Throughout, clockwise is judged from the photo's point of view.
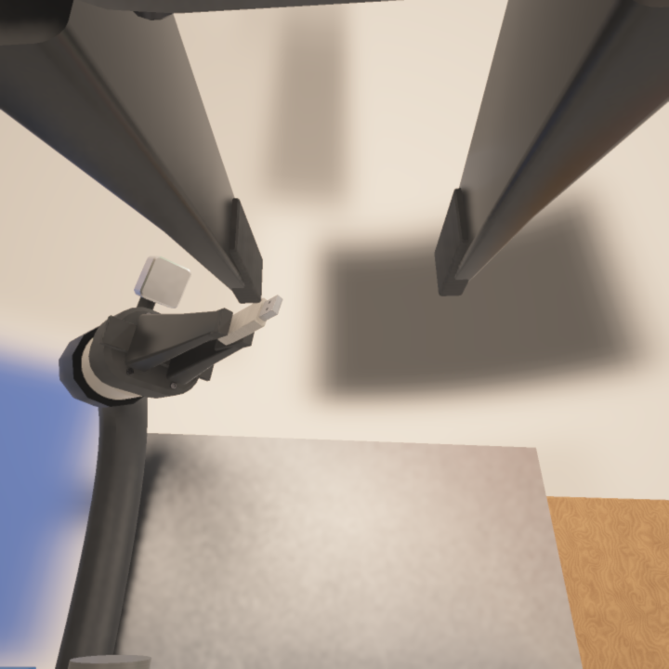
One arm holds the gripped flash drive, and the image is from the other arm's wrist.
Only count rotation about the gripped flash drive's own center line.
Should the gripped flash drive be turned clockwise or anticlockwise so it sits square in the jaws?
anticlockwise
